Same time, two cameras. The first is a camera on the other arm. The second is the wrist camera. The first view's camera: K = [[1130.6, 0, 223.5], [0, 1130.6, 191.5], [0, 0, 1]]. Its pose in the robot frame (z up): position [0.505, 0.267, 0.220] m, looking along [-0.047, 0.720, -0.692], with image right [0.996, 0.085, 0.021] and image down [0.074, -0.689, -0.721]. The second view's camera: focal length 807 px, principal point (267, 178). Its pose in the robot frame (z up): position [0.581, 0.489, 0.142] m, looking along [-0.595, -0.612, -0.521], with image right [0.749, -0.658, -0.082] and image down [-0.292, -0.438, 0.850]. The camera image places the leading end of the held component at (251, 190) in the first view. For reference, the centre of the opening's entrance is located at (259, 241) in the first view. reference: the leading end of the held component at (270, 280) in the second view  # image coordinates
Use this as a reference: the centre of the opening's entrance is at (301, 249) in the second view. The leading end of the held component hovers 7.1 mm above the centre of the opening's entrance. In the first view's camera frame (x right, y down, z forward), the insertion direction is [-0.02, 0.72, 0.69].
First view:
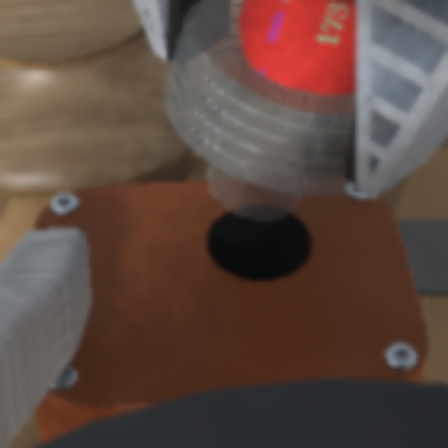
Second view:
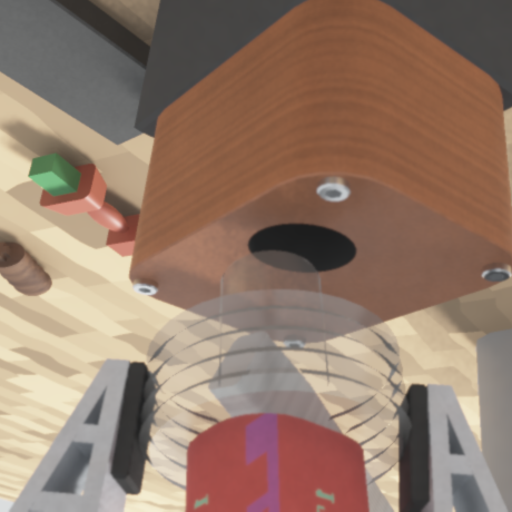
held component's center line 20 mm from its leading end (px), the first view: (285, 94)
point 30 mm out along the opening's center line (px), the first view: (267, 103)
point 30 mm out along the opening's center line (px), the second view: (289, 433)
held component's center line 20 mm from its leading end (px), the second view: (274, 394)
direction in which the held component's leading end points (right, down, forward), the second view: [-0.02, -0.72, 0.70]
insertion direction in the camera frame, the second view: [0.08, -0.85, 0.52]
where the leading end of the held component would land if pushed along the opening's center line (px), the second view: (273, 240)
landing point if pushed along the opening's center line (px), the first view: (250, 220)
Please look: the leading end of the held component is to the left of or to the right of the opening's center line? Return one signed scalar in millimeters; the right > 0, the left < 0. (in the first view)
-1.8
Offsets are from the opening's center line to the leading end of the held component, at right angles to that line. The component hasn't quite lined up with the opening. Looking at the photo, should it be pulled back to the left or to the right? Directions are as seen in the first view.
It should be pulled back to the right.
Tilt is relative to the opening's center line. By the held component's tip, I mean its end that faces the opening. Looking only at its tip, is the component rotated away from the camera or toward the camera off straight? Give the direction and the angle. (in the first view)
Toward the camera, 5°
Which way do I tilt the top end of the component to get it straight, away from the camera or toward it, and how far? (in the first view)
Toward the camera, 5 degrees
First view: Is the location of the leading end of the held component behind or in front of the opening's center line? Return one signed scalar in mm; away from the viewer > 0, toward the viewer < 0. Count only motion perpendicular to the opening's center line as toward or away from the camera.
4.9
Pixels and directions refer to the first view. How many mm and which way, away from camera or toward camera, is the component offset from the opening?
4.9 mm away from the camera.
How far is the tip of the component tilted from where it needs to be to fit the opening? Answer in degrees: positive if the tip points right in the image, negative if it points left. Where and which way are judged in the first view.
-13°
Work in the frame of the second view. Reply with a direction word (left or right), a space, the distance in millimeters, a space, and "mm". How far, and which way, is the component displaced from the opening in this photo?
left 4.7 mm
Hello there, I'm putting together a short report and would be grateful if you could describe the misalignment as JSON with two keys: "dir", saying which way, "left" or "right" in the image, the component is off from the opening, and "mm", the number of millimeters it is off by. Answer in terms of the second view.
{"dir": "left", "mm": 4.7}
